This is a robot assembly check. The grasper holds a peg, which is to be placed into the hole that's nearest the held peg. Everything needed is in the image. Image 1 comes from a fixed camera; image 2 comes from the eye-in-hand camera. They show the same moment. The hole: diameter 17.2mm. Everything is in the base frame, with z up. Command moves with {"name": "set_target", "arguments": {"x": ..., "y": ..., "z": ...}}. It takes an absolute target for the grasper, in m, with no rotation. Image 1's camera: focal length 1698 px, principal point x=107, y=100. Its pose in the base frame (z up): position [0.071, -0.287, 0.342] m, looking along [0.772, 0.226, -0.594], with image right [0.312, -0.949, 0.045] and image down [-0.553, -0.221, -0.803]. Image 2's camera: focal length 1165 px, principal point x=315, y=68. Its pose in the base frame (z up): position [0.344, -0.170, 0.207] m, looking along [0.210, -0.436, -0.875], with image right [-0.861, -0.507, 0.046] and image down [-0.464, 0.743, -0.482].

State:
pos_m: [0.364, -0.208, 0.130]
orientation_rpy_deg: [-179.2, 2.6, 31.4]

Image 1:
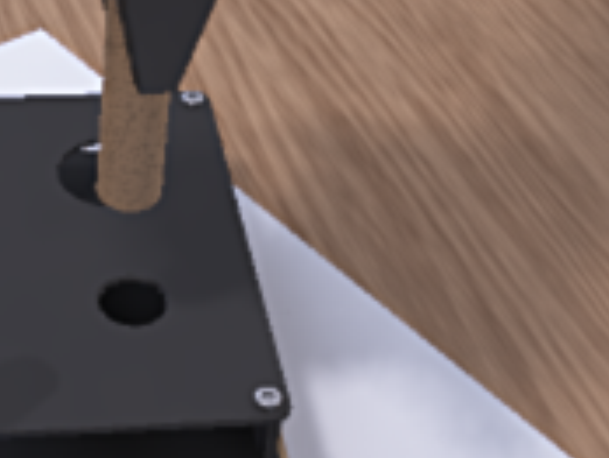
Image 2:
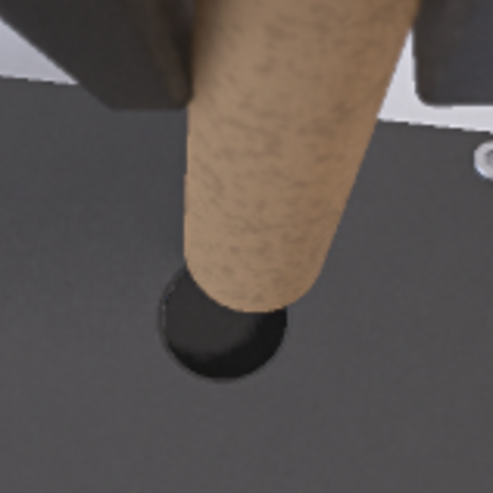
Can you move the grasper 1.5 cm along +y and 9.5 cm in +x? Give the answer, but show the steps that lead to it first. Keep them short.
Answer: Now at [0.364, -0.208, 0.130]
Move by [0.095, 0.015, 0.000]
x: 0.364 + 0.095 = 0.459
y: -0.208 + 0.015 = -0.193
z: 0.130 + 0.000 = 0.130
Answer: {"name": "set_target", "arguments": {"x": 0.459, "y": -0.193, "z": 0.130}}
